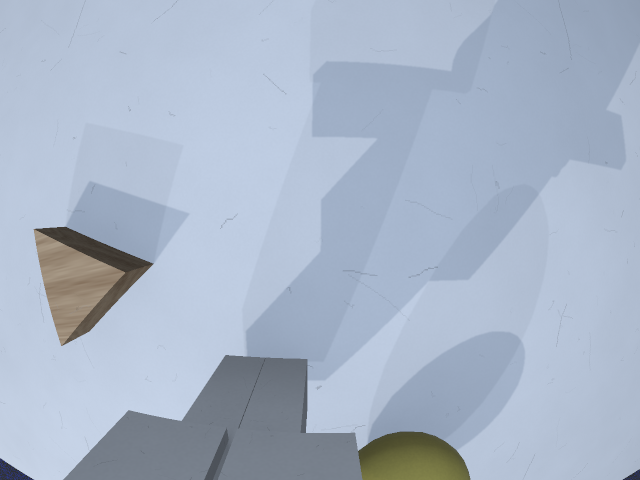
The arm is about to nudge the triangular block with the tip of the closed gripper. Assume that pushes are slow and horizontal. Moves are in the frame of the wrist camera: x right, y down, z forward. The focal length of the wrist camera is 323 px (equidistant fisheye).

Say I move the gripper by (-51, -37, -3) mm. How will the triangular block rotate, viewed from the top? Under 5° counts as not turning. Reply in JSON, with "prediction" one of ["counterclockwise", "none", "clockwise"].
{"prediction": "counterclockwise"}
